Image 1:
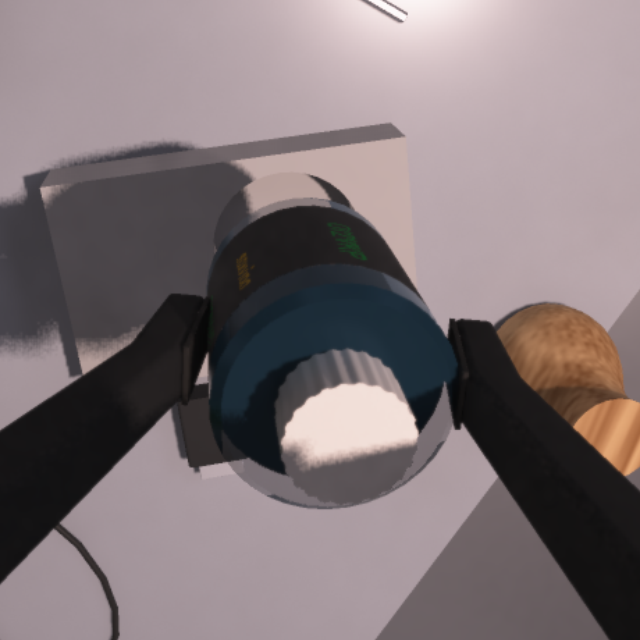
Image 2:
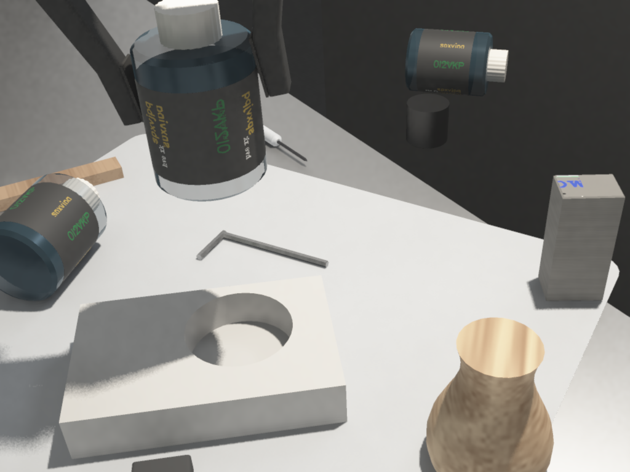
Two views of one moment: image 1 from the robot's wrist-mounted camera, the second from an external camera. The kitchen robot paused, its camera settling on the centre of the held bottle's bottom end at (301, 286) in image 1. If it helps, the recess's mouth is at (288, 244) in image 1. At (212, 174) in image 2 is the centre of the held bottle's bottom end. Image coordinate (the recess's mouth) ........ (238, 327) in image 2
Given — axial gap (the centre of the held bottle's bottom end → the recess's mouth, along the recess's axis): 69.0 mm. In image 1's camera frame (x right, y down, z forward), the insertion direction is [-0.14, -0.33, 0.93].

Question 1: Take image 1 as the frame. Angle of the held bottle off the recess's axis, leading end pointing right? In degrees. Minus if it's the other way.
0
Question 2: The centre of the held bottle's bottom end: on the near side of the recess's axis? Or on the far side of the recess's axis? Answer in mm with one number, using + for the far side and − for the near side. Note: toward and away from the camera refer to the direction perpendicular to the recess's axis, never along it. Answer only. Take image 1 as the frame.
-14.9
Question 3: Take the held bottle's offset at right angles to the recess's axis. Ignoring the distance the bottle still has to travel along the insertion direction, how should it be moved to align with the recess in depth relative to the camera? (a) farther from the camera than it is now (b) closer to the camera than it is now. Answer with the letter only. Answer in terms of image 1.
a
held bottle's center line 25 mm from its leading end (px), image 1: (315, 331)
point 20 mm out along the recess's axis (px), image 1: (295, 267)
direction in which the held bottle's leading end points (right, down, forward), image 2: [0.05, 0.82, 0.57]
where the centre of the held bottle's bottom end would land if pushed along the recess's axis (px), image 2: (231, 306)
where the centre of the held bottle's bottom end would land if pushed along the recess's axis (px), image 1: (275, 201)
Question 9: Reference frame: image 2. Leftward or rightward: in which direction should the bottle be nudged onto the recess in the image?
Rightward
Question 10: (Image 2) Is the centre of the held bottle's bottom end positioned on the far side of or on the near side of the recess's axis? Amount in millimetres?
14.8 mm to the far side
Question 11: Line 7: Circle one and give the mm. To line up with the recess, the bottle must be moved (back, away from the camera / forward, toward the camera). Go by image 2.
Forward, toward the camera, 14.8 mm
